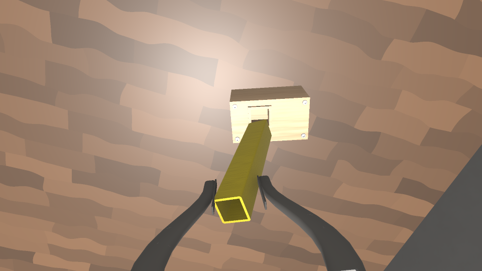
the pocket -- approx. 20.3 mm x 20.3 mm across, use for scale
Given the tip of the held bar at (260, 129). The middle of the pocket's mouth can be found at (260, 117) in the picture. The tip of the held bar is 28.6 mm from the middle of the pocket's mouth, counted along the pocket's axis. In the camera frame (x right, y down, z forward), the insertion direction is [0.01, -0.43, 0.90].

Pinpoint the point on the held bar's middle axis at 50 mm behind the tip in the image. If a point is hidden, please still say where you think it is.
(251, 154)

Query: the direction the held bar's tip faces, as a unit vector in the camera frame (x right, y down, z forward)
[0.21, -0.44, 0.87]

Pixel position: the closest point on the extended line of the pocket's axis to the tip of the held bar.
(261, 128)

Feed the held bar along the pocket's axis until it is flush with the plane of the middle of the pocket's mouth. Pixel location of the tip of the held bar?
(258, 119)

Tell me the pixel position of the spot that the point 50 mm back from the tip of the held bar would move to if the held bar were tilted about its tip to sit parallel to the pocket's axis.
(263, 153)

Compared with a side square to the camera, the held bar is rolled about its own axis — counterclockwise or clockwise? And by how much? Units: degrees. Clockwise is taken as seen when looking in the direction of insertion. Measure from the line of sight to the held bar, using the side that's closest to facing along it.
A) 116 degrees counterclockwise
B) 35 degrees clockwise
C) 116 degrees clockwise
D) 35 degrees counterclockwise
D

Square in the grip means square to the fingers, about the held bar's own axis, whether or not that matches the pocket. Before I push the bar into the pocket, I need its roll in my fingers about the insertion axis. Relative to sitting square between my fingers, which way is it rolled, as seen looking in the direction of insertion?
Counterclockwise

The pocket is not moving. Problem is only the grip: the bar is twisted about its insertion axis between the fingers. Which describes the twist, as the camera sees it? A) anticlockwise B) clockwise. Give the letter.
A

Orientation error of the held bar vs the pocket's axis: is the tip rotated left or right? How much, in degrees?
Right, 12 degrees

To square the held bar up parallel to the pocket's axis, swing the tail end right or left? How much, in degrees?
Right, 12 degrees

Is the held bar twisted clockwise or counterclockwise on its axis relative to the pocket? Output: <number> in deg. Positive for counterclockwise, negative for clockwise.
16

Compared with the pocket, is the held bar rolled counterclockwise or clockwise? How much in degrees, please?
Counterclockwise, 16 degrees

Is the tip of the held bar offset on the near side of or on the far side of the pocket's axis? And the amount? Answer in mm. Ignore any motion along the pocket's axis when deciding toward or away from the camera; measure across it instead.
Far side, 2 mm

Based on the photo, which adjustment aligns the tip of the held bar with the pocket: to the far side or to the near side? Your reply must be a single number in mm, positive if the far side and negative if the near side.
-2
